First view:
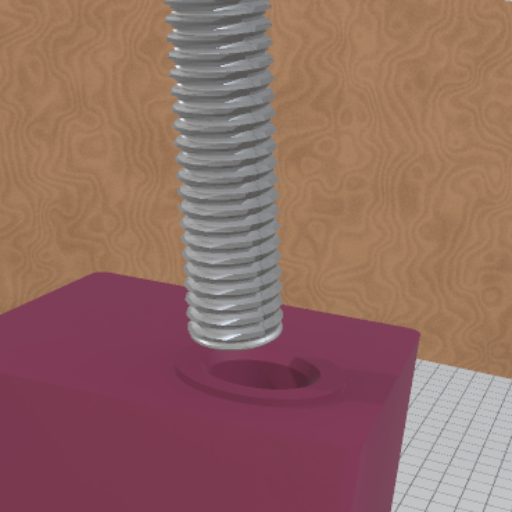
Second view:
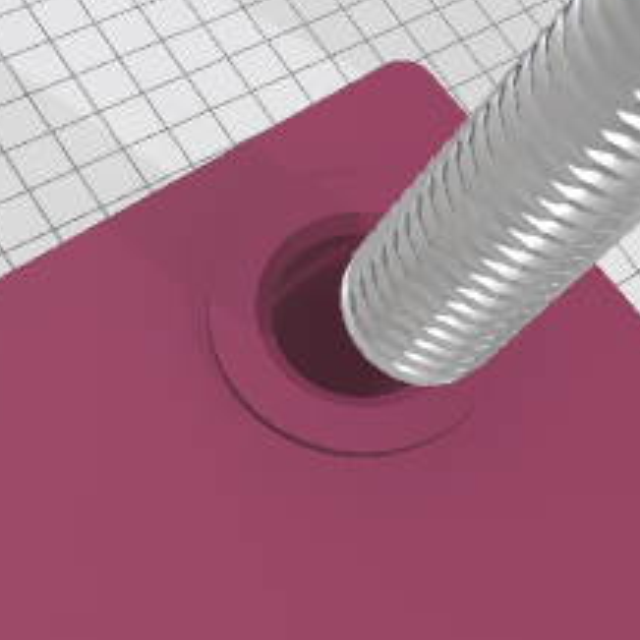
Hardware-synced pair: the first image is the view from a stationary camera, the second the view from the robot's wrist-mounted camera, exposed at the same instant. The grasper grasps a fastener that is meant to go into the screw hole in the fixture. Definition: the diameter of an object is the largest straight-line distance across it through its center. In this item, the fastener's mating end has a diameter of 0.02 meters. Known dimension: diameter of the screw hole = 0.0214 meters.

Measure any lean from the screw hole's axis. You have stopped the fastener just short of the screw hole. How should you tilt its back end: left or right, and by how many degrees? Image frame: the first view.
Right, 9°

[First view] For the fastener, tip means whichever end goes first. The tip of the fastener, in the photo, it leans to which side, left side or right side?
right

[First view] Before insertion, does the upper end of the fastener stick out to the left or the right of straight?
left

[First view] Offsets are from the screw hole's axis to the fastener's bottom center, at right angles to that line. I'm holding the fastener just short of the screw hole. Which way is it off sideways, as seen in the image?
Left.

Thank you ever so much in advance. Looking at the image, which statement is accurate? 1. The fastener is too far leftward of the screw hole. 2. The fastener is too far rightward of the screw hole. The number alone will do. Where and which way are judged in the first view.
1

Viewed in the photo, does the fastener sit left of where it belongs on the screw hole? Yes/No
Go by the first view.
Yes

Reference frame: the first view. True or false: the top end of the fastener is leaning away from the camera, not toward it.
False
